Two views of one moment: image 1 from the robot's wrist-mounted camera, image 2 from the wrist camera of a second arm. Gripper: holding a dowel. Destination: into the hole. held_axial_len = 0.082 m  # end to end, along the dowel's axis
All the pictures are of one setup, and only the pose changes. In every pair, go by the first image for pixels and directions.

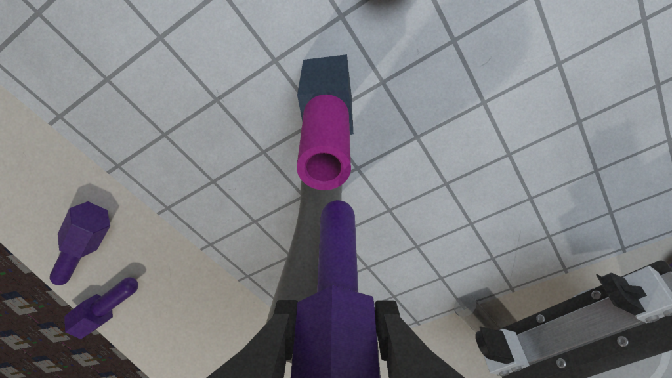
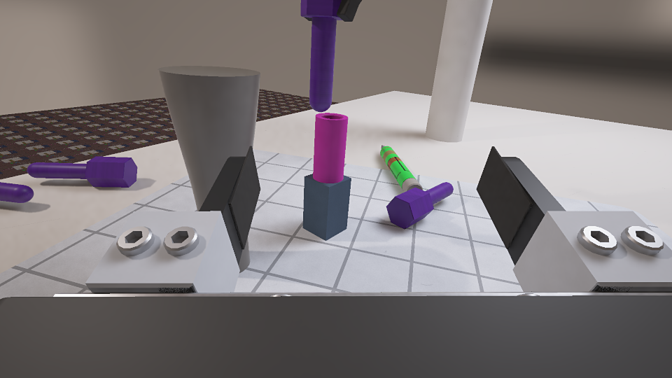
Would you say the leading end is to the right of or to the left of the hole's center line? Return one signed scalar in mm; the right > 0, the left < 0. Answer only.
6.1

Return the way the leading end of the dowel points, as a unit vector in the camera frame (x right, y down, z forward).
[0.01, -0.62, 0.78]

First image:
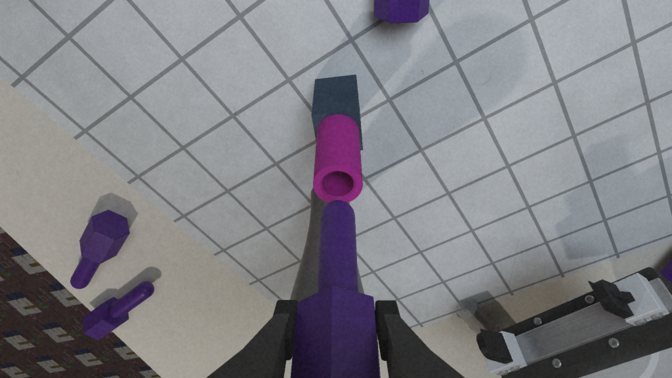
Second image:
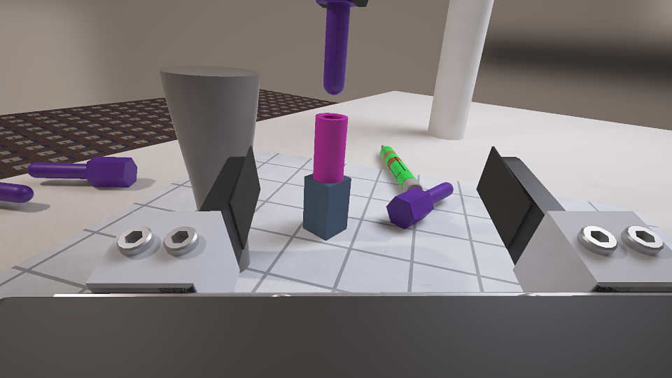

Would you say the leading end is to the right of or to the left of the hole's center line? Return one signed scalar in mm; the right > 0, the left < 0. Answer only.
0.1

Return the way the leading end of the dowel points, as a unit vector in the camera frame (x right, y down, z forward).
[0.01, -0.62, 0.78]
